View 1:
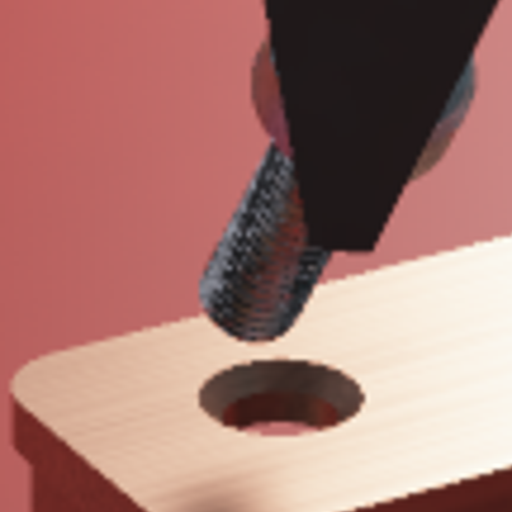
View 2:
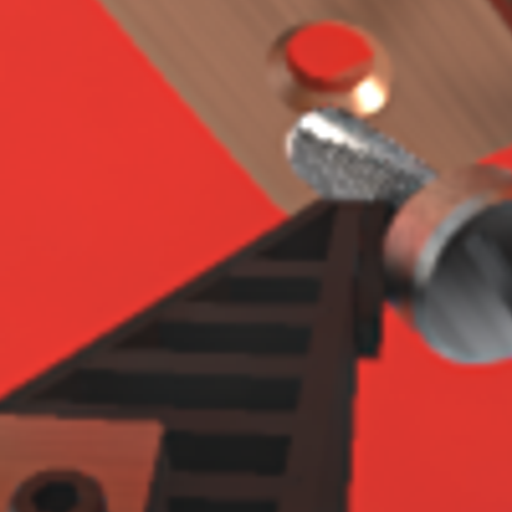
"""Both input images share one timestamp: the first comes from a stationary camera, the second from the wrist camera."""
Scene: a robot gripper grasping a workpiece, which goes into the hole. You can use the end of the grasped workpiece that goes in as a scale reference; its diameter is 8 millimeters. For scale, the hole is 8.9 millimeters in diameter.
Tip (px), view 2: (323, 143)
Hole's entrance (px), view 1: (281, 397)
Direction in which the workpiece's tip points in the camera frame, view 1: [-0.32, 0.54, 0.78]
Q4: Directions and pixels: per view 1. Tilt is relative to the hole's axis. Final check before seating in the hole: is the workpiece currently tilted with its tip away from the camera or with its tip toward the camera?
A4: It is tilted with its tip 31° away from the camera.
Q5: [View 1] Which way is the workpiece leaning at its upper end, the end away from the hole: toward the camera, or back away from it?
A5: Toward the camera
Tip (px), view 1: (248, 300)
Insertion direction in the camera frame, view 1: [-0.03, 0.91, 0.42]
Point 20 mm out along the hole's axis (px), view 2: (311, 207)
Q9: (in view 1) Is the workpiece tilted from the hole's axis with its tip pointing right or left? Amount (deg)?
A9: 15° left
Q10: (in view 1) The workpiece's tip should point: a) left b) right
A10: b
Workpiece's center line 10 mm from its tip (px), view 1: (285, 230)
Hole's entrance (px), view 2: (328, 71)
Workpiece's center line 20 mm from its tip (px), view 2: (421, 218)
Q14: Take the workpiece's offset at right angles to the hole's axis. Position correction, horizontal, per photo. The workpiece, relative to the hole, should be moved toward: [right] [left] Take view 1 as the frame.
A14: Right
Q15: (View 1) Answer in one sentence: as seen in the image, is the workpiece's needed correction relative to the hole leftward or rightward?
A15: Its needed correction is rightward.
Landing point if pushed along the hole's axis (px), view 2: (330, 91)
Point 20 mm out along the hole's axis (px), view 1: (282, 155)
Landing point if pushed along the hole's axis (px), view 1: (247, 397)
